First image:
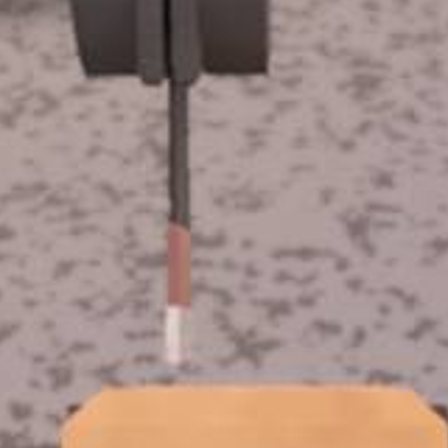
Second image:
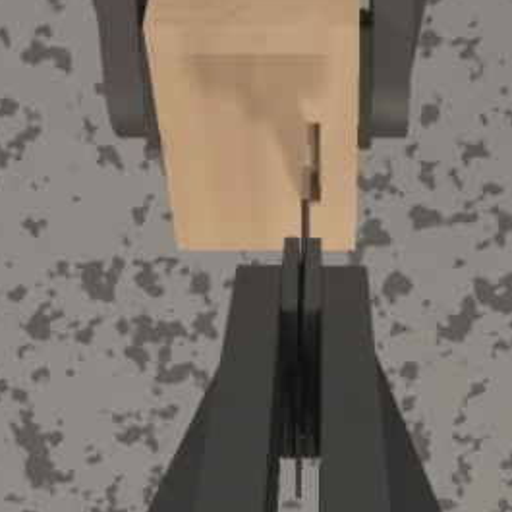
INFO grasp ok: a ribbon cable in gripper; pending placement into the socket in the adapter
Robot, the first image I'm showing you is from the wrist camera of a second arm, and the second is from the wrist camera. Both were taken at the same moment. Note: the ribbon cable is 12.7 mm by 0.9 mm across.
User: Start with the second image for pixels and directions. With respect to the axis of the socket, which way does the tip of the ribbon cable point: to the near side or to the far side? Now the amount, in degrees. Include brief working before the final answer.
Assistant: Tip at (307, 185)
30 mm back along its center line: (301, 363)
If it were straight, that would be at (302, 368)
The difference has a component of 4.9 px to the near side
At about 5.74 px/mm, that's 4.9 / 5.74 = 0.9 mm
Its rear end leans asin(0.9 / 30) = 2° that way, so its tip points to the far side
Answer: far side, 2 degrees
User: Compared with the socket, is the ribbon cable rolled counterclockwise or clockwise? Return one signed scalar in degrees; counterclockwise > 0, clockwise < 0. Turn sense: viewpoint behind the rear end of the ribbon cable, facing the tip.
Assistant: -1
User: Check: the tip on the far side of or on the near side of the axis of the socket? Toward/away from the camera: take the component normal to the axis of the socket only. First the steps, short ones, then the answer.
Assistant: The second image: tip at (307, 185), socket at (314, 165)
The first image: tip at (180, 360), socket at (167, 388)
Let g be the gap along the axis, d the offset away from the second image's camera, and s the offset to the right in the second image
s ≈ -0.9 mm
In the second image it looks 2.6 mm out along the axis: 0.65 g + 0.76 d = 2.6
In the first image it looks 2.1 mm out along the axis: 1.0 g + 0.01 d = 2.1
Solving: g = 2.1 mm, d = 1.6 mm
Answer: far side
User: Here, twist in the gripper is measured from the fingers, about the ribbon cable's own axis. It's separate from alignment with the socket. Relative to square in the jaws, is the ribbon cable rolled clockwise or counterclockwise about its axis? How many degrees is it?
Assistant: 0 degrees
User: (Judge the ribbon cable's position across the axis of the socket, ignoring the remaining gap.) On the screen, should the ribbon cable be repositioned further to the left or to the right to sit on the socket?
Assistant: It should be repositioned further to the right.
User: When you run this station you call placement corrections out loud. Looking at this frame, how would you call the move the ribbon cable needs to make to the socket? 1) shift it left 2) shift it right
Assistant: 2
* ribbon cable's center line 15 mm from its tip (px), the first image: (179, 163)
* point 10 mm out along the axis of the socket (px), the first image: (166, 256)
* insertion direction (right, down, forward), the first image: [0.00, 1.00, 0.08]
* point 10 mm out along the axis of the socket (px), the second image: (313, 219)
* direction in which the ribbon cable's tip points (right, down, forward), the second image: [0.00, -0.74, 0.67]
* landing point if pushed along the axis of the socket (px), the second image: (307, 174)
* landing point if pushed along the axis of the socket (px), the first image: (180, 387)
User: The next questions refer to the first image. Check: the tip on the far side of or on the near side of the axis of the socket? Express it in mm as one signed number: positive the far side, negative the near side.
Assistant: 1.4
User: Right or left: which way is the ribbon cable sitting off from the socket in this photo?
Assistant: right
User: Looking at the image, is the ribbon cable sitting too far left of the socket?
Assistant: No
